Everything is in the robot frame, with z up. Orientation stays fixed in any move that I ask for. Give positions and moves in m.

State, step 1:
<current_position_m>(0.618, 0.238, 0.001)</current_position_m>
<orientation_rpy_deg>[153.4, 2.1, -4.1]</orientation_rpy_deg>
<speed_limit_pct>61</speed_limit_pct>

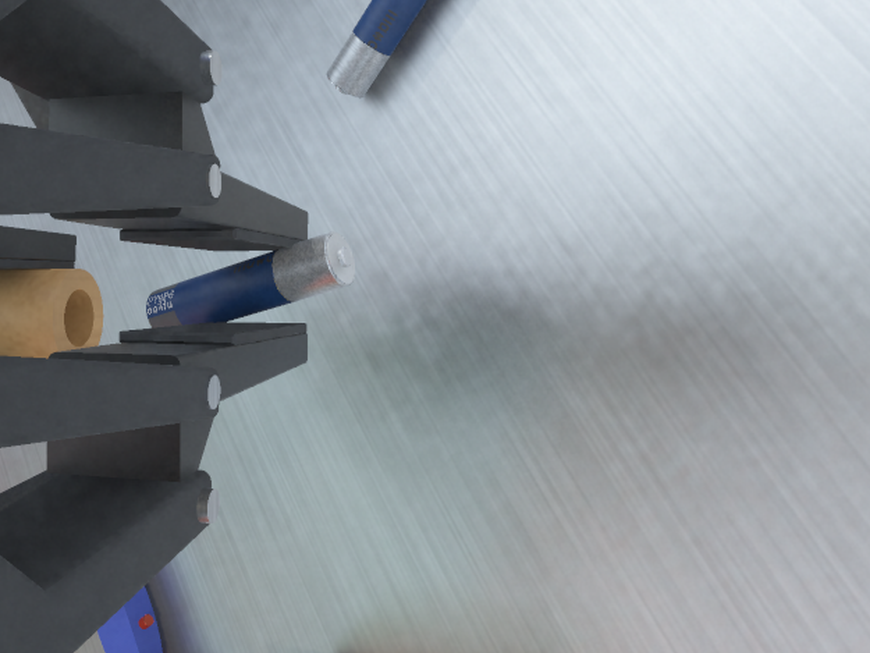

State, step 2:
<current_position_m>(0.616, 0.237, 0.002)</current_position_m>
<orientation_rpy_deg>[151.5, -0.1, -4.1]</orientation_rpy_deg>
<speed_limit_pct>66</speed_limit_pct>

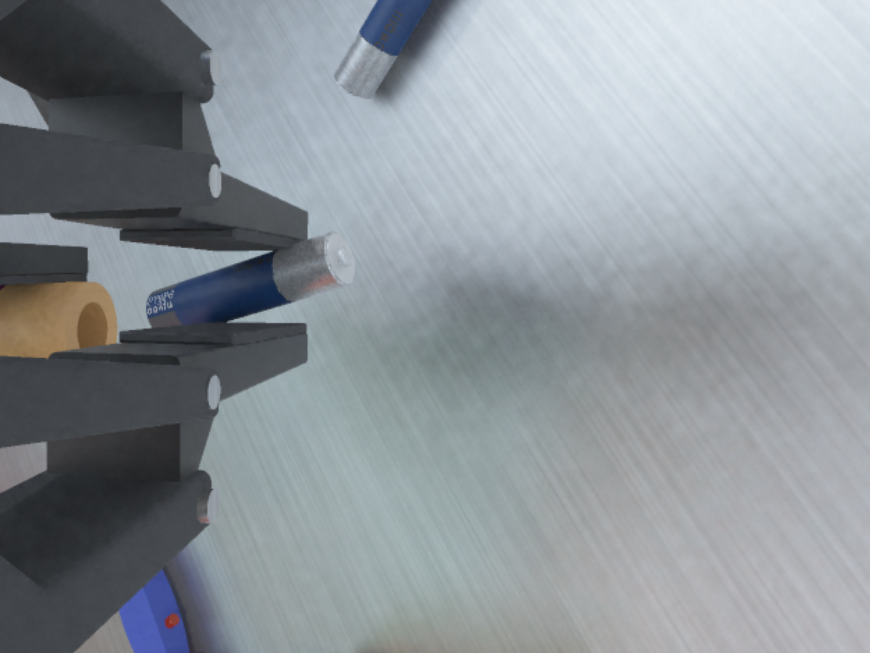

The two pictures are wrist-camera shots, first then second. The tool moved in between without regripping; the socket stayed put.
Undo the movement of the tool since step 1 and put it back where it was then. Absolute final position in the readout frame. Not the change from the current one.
(0.618, 0.238, 0.001)

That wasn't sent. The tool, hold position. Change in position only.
(0.000, 0.000, 0.000)
